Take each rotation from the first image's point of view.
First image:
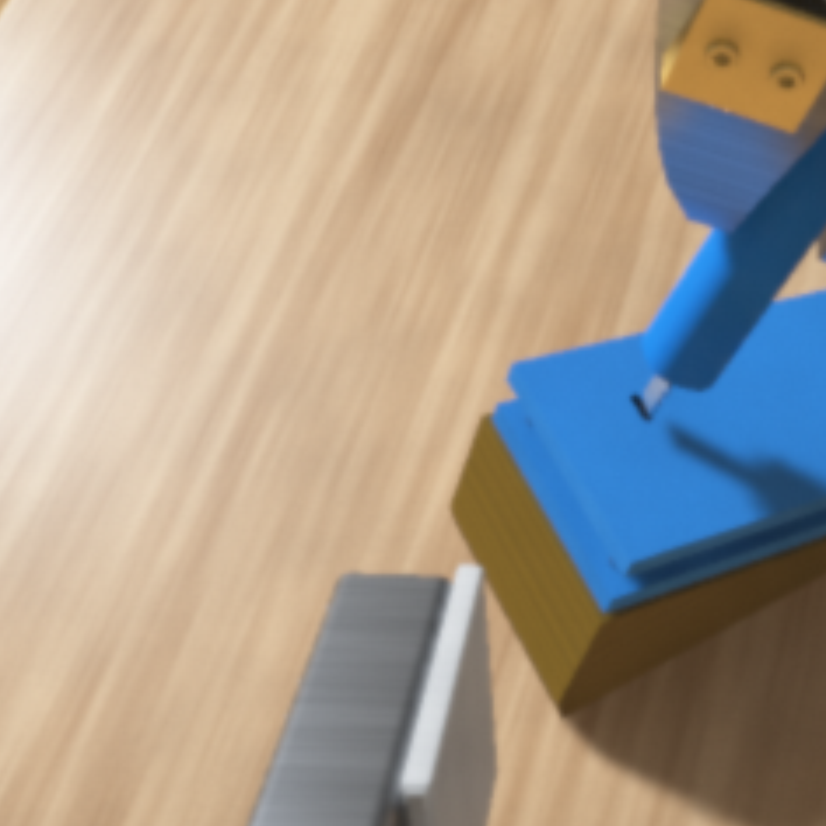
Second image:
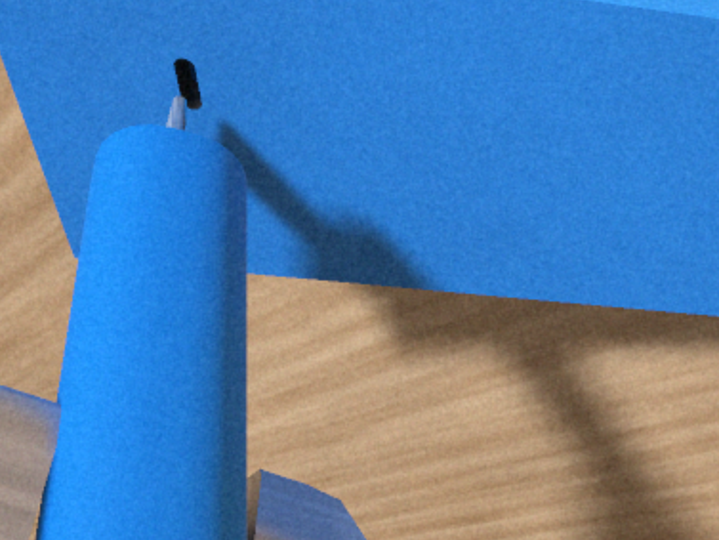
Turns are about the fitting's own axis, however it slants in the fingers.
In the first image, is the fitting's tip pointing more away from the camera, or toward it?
Away
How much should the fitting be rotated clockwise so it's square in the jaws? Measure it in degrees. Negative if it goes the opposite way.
+12
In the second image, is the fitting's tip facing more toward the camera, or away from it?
Away
